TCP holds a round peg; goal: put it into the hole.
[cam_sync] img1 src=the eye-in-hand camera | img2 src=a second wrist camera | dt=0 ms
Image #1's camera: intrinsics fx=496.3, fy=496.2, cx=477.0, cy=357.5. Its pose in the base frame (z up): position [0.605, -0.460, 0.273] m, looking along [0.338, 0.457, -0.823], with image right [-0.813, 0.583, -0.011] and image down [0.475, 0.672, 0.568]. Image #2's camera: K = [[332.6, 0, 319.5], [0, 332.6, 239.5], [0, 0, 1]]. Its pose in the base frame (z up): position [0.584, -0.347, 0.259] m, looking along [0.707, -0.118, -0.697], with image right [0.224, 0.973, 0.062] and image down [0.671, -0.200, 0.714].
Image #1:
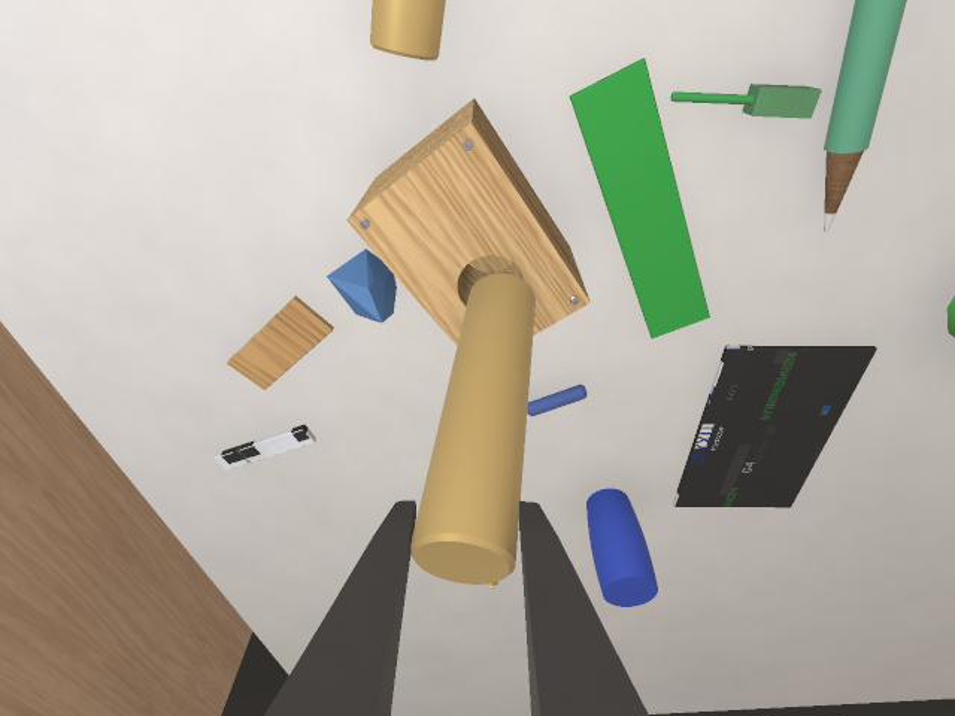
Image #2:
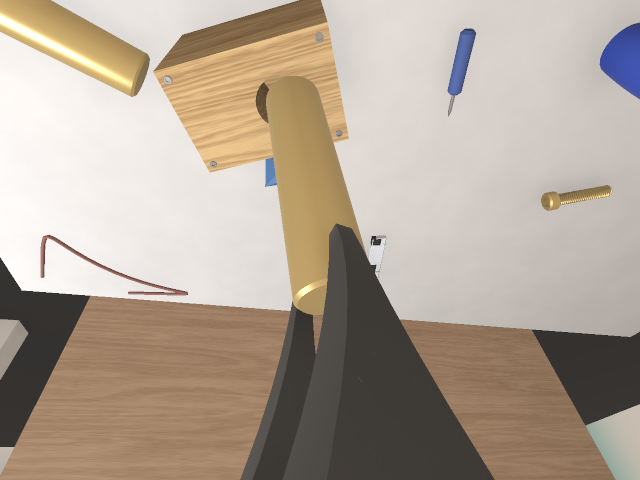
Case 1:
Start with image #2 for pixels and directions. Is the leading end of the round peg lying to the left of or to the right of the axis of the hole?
Right
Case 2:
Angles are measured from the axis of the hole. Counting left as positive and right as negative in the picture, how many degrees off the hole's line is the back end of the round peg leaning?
-7°
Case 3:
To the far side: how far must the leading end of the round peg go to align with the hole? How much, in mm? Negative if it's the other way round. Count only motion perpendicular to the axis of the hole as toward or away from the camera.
+3.6
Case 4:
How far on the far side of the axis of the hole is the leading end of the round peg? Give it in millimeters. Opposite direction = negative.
-3.6
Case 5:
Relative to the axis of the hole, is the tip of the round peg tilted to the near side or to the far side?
Near side
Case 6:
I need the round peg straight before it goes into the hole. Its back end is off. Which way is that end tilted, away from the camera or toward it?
Away from the camera.
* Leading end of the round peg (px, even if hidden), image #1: (502, 299)
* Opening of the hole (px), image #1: (491, 287)
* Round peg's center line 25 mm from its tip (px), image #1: (496, 335)
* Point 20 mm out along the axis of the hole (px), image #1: (491, 308)
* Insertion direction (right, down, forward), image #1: [0.01, -0.57, 0.82]
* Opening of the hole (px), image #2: (282, 103)
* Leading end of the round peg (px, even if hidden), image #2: (292, 100)
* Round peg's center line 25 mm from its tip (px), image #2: (298, 128)
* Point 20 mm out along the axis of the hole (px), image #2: (282, 119)
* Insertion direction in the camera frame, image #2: [-0.06, -0.71, 0.70]
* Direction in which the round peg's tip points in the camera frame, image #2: [-0.17, -0.82, 0.55]
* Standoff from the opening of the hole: 3.9 mm
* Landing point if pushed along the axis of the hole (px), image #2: (292, 97)
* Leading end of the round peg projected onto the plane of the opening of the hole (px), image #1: (502, 295)
